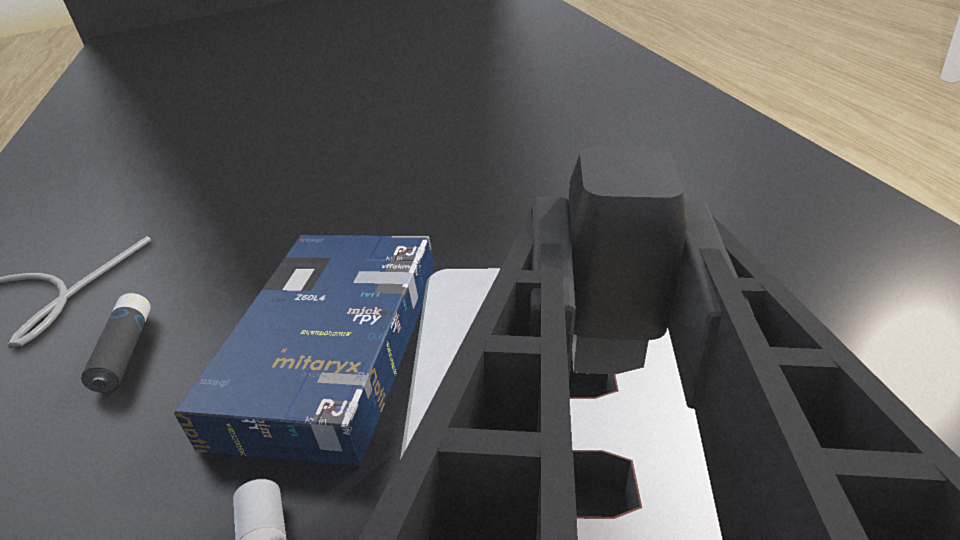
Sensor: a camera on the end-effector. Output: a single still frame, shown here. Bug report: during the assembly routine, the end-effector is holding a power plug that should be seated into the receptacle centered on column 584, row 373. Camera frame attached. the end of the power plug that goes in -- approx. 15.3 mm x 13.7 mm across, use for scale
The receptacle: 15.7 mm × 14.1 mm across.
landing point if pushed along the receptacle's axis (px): [595, 429]
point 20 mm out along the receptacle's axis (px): [591, 311]
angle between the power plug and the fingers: 90°
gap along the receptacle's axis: 24.9 mm
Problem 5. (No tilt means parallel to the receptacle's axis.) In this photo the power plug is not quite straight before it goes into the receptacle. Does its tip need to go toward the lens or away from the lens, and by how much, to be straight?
Away from the lens, 2°
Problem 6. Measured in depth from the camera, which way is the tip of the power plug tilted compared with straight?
Toward the camera
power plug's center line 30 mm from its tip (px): [622, 219]
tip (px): [606, 348]
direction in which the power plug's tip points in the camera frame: [0.02, 0.82, 0.57]
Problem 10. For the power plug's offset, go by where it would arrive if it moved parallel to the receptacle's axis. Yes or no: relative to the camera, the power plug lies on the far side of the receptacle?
No
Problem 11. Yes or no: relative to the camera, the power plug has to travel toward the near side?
No
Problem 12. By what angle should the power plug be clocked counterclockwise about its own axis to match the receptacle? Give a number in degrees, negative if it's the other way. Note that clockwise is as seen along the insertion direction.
3
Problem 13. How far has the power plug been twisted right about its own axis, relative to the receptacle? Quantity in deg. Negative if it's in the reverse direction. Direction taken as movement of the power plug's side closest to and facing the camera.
-3
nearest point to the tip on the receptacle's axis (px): [593, 294]
